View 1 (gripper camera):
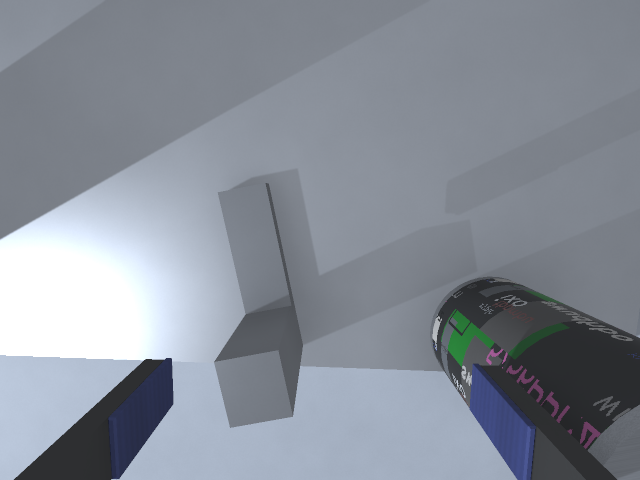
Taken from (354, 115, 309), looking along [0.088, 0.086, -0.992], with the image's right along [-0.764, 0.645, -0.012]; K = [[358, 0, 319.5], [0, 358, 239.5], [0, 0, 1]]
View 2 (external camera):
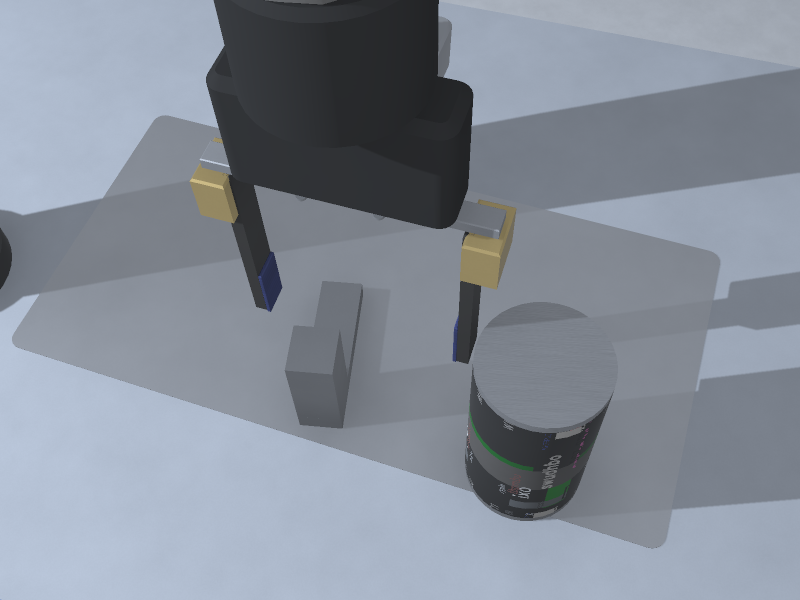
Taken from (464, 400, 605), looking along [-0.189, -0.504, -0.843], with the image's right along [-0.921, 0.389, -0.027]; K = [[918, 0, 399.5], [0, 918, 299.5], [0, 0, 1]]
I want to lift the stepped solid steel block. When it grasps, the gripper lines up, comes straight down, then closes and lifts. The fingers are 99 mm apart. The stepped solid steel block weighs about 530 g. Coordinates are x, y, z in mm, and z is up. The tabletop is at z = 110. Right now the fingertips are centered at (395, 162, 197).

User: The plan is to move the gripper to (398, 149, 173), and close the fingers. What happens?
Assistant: A finger catches its edge, and pushes it aside.

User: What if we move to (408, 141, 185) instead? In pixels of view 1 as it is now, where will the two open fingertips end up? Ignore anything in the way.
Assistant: (121, 343) and (393, 348)

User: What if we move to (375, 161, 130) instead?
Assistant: (253, 290) and (447, 293)
